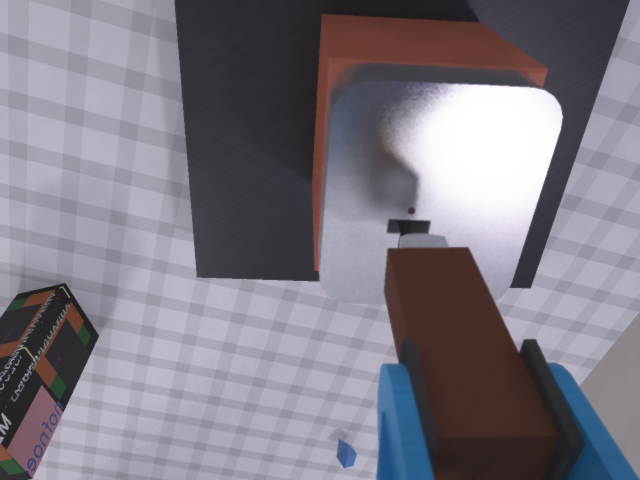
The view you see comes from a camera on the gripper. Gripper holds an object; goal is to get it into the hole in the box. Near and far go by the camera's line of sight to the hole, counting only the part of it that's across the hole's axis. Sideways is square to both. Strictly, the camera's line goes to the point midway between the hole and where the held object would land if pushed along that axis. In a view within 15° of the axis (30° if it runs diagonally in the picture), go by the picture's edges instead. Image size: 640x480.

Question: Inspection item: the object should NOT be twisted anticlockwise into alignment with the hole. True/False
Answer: True

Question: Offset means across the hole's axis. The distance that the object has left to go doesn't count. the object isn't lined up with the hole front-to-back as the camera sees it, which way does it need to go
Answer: back, away from the camera

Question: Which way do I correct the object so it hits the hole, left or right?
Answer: left
